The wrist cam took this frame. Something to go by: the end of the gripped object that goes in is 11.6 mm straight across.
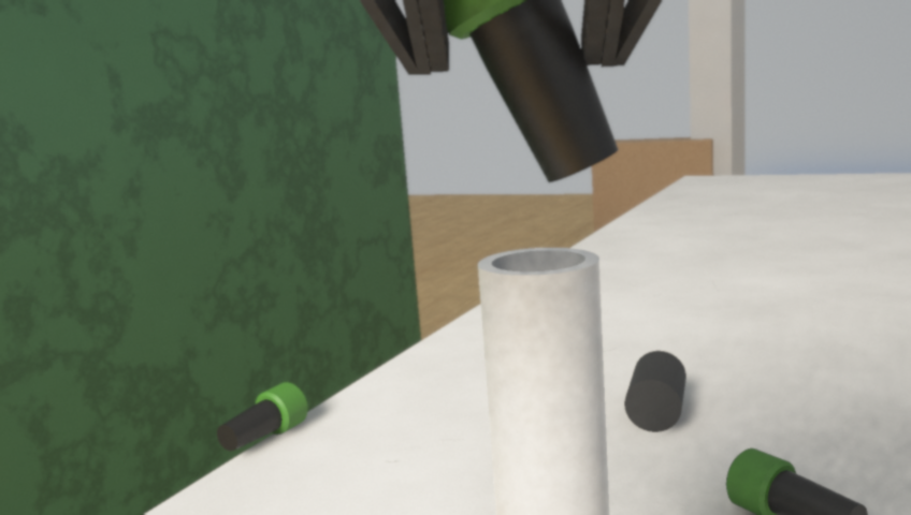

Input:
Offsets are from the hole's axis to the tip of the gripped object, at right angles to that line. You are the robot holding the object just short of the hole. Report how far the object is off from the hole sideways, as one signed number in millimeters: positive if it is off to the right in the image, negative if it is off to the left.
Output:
+6.2 mm
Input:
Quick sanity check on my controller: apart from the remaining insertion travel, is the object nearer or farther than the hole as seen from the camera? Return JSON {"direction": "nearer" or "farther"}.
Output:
{"direction": "farther"}
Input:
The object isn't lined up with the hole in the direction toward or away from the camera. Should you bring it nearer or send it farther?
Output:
Nearer
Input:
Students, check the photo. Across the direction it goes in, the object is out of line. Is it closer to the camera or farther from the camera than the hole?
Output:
Farther
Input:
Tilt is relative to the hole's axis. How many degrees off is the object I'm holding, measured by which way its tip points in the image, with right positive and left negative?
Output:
22°
